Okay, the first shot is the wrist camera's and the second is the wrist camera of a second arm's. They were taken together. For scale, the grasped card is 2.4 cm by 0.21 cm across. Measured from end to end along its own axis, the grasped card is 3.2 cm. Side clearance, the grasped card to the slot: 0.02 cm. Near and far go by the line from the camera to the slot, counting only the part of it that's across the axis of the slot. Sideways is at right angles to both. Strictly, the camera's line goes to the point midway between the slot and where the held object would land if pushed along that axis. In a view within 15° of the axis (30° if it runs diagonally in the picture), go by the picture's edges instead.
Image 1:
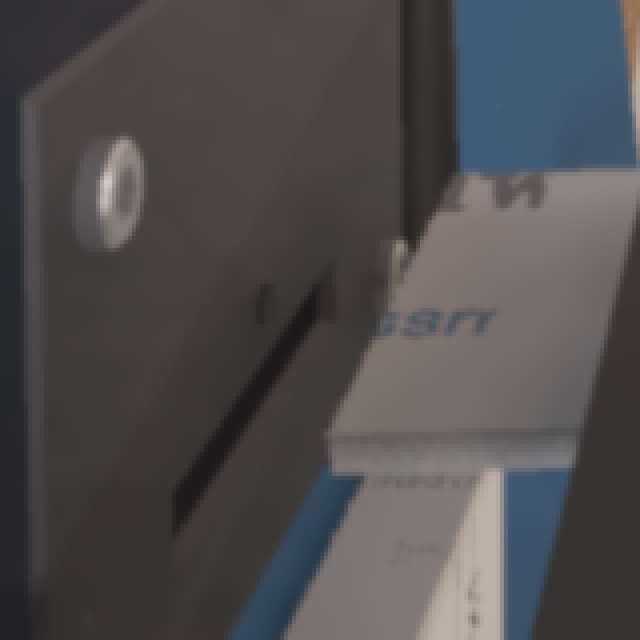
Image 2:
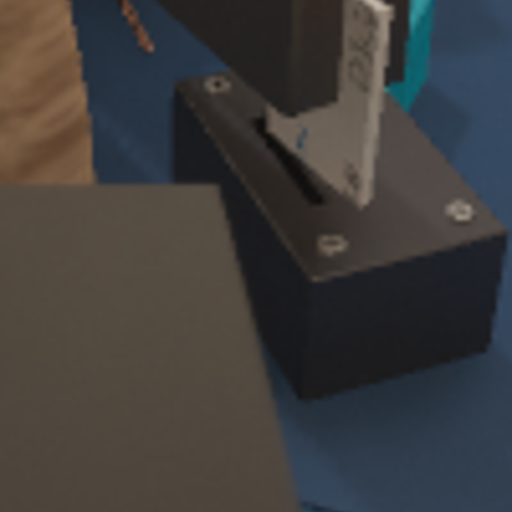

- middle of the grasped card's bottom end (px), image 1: (396, 309)
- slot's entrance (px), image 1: (263, 400)
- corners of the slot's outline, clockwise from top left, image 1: (331, 272), (331, 318), (177, 560), (176, 503)
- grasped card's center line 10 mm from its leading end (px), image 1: (584, 304)
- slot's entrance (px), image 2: (287, 156)
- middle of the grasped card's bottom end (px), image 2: (317, 167)
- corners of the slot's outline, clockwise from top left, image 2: (249, 116), (263, 113), (328, 199), (313, 203)
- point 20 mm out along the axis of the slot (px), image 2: (294, 46)
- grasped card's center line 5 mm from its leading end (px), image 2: (319, 138)
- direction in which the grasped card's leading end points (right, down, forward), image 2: [-0.01, 0.87, 0.49]
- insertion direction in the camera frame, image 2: [0.01, 0.84, 0.54]
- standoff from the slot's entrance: 4 mm
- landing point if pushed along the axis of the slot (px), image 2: (315, 189)
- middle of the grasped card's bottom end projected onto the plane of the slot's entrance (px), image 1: (316, 309)

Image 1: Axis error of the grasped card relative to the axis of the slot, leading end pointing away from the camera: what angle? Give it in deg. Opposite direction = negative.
4

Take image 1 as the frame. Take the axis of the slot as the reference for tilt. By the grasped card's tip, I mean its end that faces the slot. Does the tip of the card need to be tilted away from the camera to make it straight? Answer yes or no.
no

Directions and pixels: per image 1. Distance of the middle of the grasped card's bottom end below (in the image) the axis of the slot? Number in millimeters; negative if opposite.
-4

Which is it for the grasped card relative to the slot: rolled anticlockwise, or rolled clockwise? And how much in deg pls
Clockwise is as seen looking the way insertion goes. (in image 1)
anticlockwise, 9°

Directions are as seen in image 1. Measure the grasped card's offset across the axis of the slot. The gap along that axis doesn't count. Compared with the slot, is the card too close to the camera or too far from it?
Too far

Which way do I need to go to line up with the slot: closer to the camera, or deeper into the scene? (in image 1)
Closer to the camera.

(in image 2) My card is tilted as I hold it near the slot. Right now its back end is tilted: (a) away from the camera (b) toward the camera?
a

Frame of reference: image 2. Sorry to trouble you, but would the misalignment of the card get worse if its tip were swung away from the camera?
No
